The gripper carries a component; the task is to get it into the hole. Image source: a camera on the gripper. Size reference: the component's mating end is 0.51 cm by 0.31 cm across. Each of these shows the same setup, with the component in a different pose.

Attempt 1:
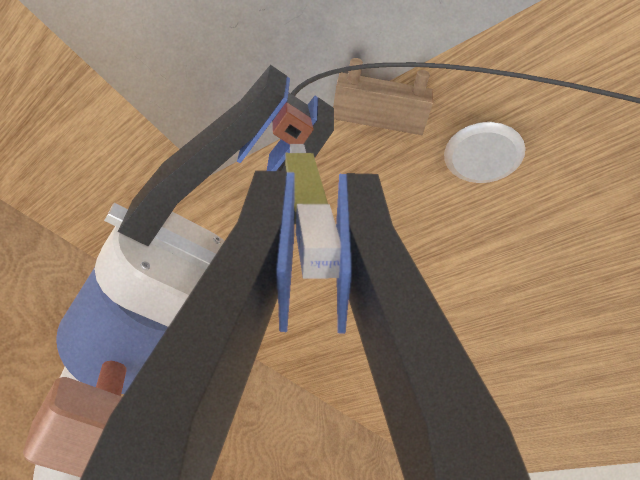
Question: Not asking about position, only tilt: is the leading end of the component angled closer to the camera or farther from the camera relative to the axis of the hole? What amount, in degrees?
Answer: 2° farther
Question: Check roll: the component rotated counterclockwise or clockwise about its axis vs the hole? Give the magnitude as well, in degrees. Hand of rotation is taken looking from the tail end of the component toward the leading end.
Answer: 32° counterclockwise
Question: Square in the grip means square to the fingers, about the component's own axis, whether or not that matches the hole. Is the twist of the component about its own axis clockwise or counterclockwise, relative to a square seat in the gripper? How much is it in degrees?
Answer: 2° clockwise
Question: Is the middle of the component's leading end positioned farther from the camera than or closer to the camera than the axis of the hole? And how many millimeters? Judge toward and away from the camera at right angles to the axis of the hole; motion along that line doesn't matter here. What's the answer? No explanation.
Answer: 3 mm closer
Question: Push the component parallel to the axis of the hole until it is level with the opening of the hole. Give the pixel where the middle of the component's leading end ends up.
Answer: [293, 124]
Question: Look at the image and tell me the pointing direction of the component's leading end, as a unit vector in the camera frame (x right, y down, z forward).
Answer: [-0.12, -0.51, 0.85]

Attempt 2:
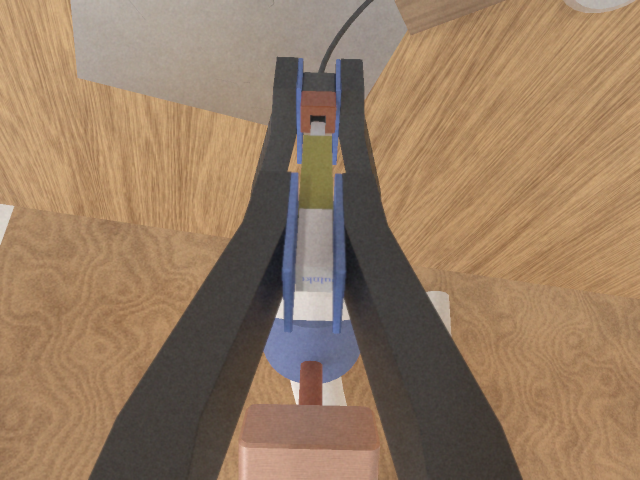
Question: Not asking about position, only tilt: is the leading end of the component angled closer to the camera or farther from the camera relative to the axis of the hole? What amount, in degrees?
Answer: 0°
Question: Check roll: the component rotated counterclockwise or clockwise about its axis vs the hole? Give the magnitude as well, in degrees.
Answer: 0°
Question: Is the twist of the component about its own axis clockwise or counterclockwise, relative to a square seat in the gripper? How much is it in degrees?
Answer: 0°
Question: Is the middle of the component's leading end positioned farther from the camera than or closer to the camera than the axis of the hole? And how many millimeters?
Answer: 2 mm closer
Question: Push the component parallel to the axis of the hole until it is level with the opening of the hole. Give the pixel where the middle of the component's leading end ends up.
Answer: [318, 114]
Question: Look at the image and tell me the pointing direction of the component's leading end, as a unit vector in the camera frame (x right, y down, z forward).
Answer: [0.01, -0.65, 0.76]

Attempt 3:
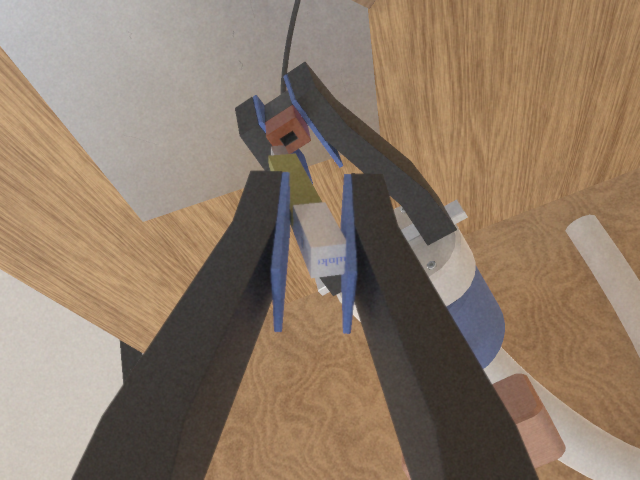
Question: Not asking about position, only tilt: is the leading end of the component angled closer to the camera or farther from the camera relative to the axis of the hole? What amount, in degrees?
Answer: 5° farther
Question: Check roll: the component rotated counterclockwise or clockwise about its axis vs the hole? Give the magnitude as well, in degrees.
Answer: 33° clockwise
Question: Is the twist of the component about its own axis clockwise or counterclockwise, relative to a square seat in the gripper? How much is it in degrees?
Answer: 1° counterclockwise
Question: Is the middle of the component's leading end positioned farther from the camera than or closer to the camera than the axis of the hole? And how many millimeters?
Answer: 2 mm farther
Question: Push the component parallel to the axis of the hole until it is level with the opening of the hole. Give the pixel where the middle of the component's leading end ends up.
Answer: [276, 145]
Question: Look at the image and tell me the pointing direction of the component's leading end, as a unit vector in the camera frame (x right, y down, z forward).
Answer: [-0.23, -0.49, 0.84]

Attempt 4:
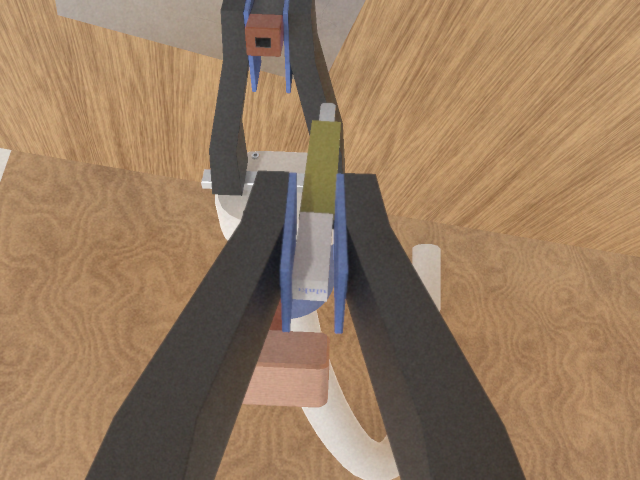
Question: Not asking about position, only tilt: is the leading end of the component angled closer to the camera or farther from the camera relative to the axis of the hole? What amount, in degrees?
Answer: 5° closer
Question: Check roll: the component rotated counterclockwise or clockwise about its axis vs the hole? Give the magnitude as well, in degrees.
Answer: 0°
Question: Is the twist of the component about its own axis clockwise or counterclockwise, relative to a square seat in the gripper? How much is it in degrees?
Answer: 0°
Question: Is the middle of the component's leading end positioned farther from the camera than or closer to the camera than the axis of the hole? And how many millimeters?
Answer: 4 mm farther
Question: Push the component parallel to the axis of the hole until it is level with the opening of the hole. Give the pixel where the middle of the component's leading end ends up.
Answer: [330, 65]
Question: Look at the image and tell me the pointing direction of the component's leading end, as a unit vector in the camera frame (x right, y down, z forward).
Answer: [0.07, -0.76, 0.65]

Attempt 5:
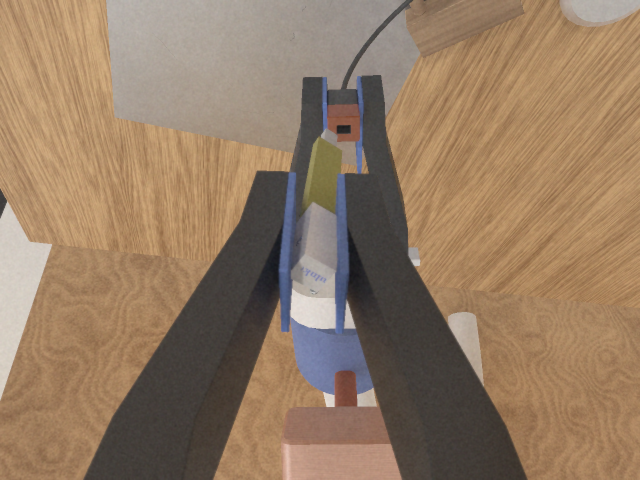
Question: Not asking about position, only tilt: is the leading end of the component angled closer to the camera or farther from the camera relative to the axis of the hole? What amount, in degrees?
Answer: 0°
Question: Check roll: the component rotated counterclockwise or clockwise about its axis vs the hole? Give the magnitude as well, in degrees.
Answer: 34° clockwise
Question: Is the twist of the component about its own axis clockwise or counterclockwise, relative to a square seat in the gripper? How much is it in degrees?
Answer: 31° clockwise
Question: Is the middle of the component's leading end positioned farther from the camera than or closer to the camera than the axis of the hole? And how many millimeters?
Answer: 10 mm closer
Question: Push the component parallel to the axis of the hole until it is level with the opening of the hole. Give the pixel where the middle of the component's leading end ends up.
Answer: [329, 107]
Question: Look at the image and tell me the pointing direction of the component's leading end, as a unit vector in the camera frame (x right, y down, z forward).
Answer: [0.07, -0.60, 0.80]

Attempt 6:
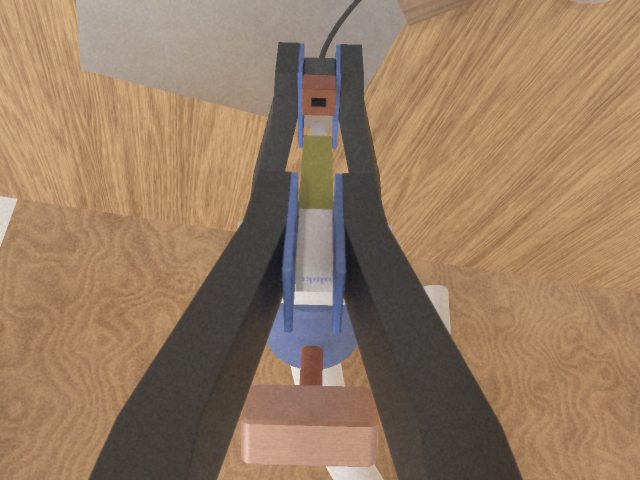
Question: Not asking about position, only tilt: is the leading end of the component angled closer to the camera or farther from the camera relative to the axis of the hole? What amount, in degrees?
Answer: 0°
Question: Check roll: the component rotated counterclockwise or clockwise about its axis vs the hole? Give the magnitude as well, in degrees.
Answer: 0°
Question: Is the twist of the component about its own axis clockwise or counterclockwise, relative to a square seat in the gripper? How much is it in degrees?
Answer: 0°
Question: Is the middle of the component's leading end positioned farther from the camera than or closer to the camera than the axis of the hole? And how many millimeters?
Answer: 0 mm
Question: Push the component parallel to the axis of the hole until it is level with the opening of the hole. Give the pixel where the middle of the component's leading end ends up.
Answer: [318, 102]
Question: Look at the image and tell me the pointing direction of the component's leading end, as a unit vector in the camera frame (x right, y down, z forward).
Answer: [0.01, -0.65, 0.76]

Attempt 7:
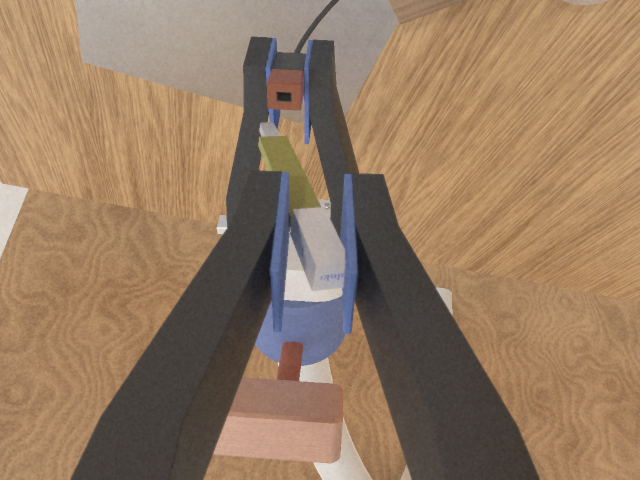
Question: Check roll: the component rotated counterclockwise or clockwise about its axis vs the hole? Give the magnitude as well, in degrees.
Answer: 6° clockwise
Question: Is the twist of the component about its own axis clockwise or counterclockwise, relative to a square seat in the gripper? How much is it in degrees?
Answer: 6° clockwise
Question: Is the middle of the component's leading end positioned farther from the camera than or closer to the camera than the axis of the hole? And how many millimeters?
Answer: 2 mm farther
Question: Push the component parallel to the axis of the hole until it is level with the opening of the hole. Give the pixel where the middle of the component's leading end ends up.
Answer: [273, 97]
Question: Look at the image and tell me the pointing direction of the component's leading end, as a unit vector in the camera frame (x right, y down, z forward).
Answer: [-0.28, -0.64, 0.72]

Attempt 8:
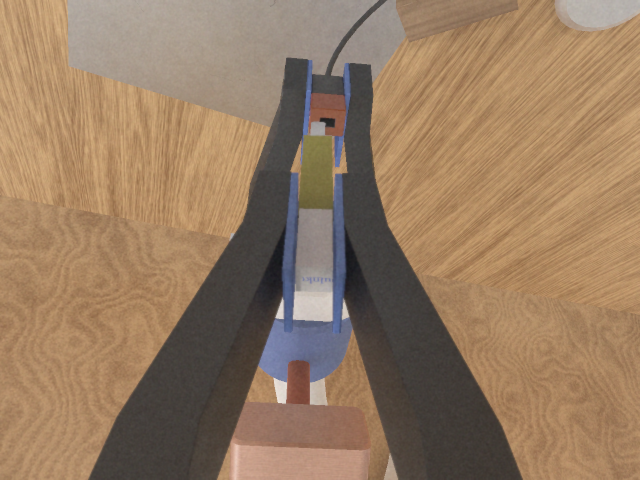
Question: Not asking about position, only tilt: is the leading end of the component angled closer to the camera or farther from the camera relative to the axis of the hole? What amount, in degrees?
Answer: 0°
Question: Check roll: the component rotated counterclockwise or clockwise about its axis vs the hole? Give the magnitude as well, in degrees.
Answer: 4° counterclockwise
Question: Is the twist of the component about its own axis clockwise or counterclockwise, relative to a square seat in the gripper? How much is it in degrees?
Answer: 0°
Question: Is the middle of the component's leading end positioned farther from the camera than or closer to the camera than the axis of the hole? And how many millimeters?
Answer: 4 mm closer
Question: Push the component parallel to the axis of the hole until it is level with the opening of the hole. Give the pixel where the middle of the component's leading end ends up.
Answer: [318, 112]
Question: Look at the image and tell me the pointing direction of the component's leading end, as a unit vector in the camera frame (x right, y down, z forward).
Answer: [0.01, -0.65, 0.76]
